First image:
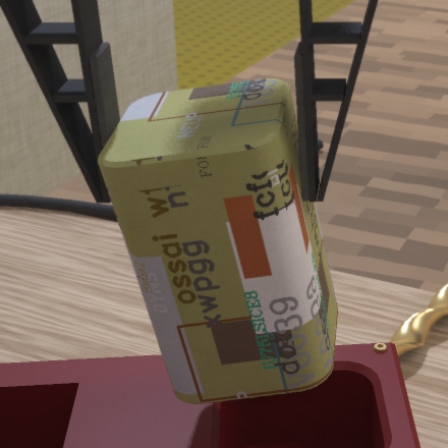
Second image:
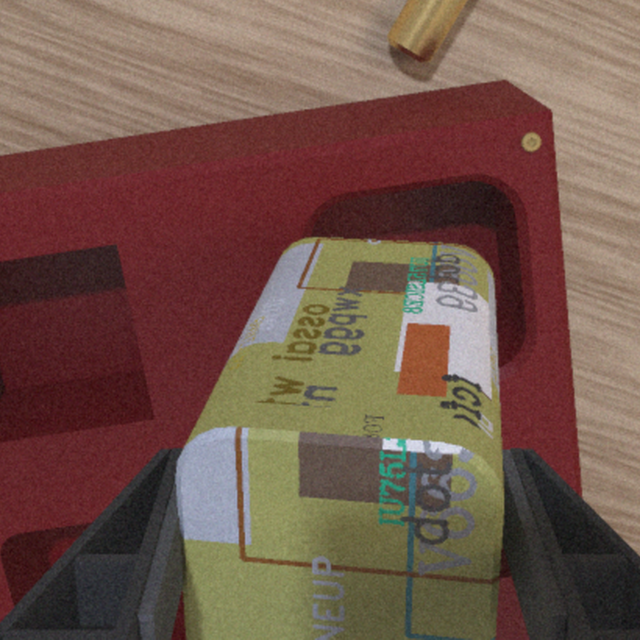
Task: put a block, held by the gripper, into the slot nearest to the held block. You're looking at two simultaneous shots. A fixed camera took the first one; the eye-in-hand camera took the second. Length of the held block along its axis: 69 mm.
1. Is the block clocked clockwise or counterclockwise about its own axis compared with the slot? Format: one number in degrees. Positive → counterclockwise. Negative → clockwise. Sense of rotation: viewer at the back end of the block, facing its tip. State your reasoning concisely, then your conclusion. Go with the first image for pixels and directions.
Across its tip, its midline runs from (188, 359) to (332, 340)
Matched to the slot, that would run from (187, 365) to (332, 334)
So it's rolled about 8° clockwise
So: -8
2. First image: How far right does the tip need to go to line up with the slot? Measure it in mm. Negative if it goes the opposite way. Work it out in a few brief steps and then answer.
Tip at (260, 350), slot at (300, 412)
Gap along the axis ≈ 21.6 mm
Pushed straight in, it lands at (262, 414)
Its miss has a component of 37.9 px left
Scale that way ≈ 3.6 px/mm
Offset = 37.9 / 3.6 = 10.5 mm
So: 10.5
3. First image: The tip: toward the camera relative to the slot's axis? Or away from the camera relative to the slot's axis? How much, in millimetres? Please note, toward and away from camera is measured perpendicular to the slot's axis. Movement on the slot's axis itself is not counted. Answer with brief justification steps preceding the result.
The first image: tip at (260, 350), slot at (300, 412)
The second image: tip at (382, 338), slot at (421, 291)
Let g be the gap along the axis, d the offset away from the first image's camera, and s the offset to the right in the first image
s ≈ -10.5 mm
In the first image it looks 16.9 mm out along the axis: 0.8 g + 0.6 d + 0.01 s = 16.9
In the second image it looks 6.0 mm out along the axis: 0.37 g - 0.9 d + 0.23 s = 6.0
Solving: g = 21.6 mm, d = -0.5 mm
So: Toward, 0.5 mm
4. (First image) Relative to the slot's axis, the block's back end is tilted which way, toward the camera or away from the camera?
Toward
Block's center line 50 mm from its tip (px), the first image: (216, 188)
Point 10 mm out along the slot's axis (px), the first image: (299, 383)
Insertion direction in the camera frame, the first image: [-0.05, 0.90, 0.42]
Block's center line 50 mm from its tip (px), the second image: (352, 489)
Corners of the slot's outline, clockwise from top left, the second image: (304, 208), (514, 176), (531, 369), (334, 398)
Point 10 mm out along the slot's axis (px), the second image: (427, 308)
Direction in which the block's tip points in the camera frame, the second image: [0.14, -0.33, 0.93]
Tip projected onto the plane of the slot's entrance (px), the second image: (373, 298)
